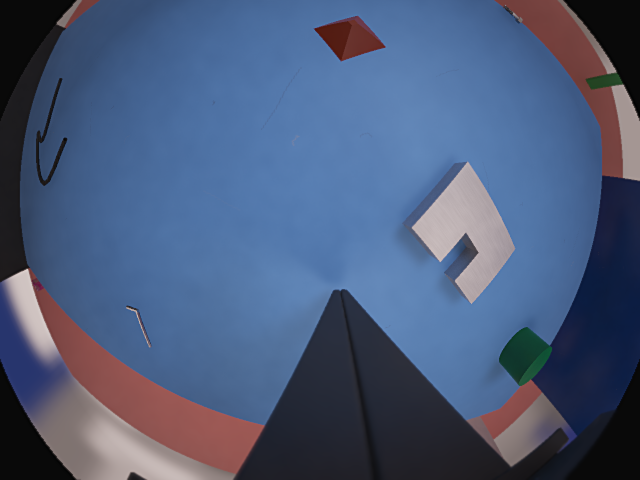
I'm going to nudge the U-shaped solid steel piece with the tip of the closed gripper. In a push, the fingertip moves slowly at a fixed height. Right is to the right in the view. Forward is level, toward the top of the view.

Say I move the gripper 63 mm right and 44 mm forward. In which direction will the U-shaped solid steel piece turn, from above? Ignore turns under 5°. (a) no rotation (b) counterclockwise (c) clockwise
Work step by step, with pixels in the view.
The push goes from (339, 292) to (455, 212).
In the view, it goes mostly right.
The center of mass is at (470, 235).
The push's line passes above the center of mass.
Pushing right, above the center of mass, turns it clockwise.
Answer: c

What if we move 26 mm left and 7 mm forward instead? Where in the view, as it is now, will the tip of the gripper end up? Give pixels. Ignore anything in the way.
(289, 280)
